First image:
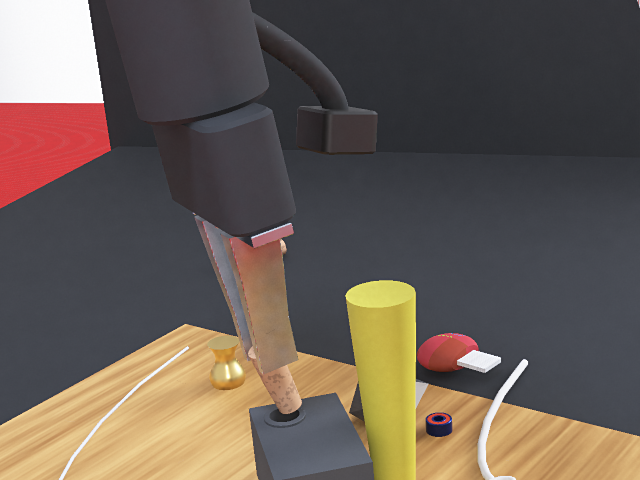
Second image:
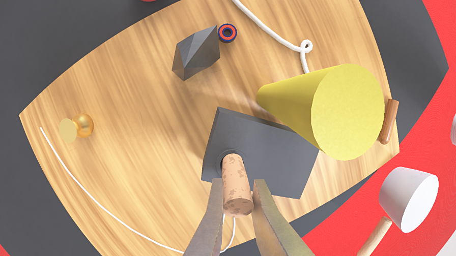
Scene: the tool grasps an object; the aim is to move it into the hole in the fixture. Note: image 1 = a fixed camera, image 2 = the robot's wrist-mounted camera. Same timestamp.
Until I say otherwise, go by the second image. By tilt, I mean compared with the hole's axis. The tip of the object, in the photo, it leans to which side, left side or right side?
right
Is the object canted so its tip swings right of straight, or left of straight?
Right
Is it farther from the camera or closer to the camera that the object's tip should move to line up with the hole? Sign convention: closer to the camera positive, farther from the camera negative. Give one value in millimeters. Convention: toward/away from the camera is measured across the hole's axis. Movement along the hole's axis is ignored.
-4
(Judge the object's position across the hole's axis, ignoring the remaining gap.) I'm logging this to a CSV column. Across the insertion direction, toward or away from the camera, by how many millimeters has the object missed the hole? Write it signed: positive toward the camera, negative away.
4
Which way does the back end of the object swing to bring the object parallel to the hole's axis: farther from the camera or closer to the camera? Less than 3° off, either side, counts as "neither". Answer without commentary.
closer
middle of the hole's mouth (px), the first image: (284,414)
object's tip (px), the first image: (290,405)
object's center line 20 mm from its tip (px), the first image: (277,378)
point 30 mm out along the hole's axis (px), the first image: (279,366)
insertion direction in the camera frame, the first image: [0.09, 0.94, 0.34]
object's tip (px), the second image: (232,161)
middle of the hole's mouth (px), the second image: (231,165)
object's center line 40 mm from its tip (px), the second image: (238,207)
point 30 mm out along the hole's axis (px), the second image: (237,184)
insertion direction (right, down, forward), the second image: [-0.08, -0.19, 0.98]
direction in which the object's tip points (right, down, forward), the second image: [-0.06, -0.48, 0.87]
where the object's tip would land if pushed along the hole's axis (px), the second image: (231,159)
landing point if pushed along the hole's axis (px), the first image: (291,412)
